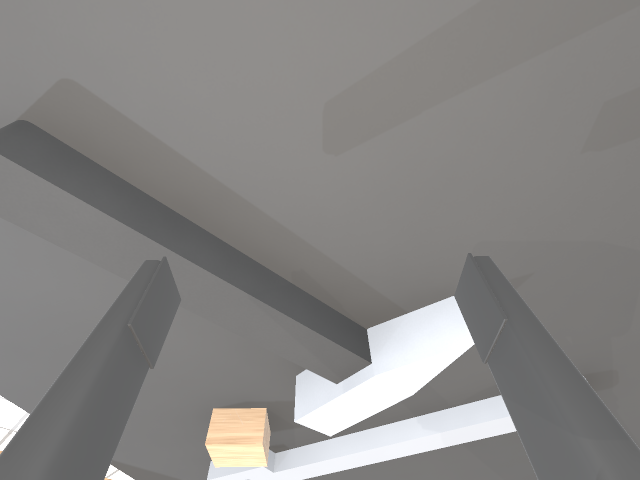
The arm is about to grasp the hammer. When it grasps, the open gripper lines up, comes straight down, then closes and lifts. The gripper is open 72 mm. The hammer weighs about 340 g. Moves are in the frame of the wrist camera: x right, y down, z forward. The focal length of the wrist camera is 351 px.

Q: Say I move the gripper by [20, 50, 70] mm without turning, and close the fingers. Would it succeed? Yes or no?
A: Yes

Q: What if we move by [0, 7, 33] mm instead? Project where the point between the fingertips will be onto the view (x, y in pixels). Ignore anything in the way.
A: [318, 286]

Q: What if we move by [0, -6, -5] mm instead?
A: [317, 255]

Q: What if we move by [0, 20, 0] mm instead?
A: [317, 358]

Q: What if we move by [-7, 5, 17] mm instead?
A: [293, 287]

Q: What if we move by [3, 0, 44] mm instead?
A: [326, 264]
